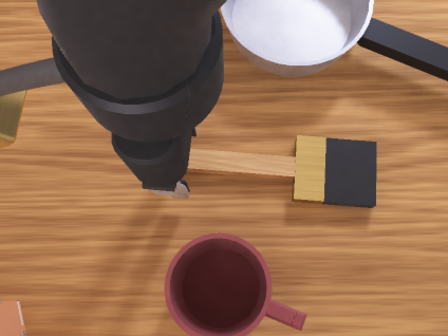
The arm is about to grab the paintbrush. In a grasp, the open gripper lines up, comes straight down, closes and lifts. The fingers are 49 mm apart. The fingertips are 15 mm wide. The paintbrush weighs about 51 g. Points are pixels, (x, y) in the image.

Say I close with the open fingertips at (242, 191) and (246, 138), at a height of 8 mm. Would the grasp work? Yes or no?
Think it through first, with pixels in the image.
Way in: clear.
The fingers overlap it by 4 mm from their tips.
Width at the pads: 17 mm
Once gripped, the pads press on it head-on.
Weight: about 51 g
Center of mass: (297, 168), 47 mm horizontally from the middle of where it's gripped
The pads can hold that.
Answer: Yes
